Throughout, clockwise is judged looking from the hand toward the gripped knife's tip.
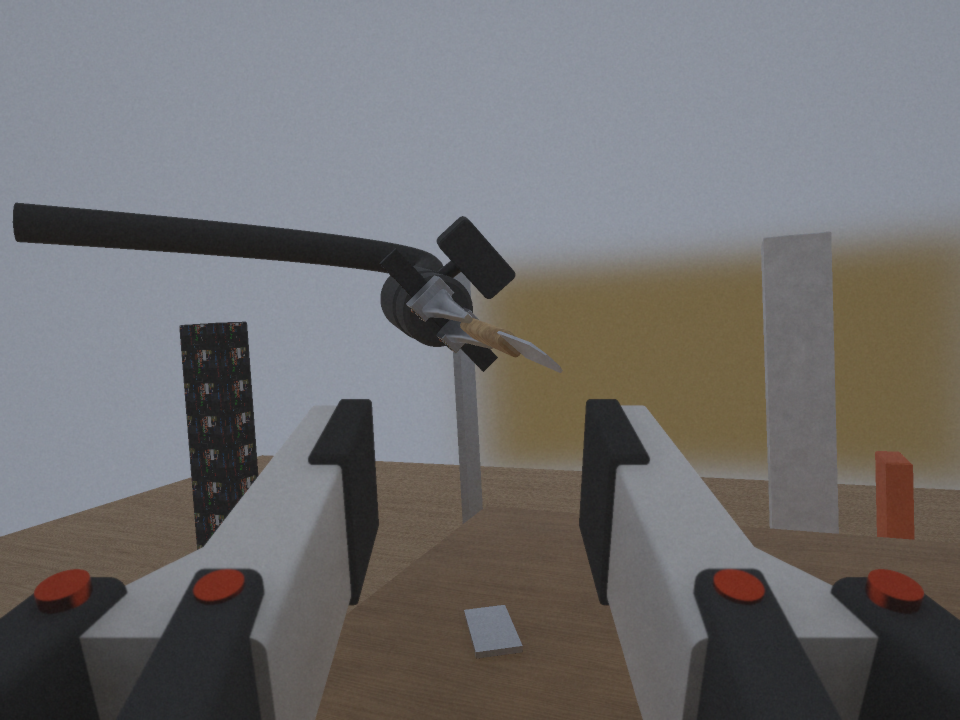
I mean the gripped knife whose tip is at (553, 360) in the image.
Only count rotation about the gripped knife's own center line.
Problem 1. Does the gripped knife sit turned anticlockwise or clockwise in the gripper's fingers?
Clockwise
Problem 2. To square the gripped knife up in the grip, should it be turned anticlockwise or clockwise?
Anticlockwise
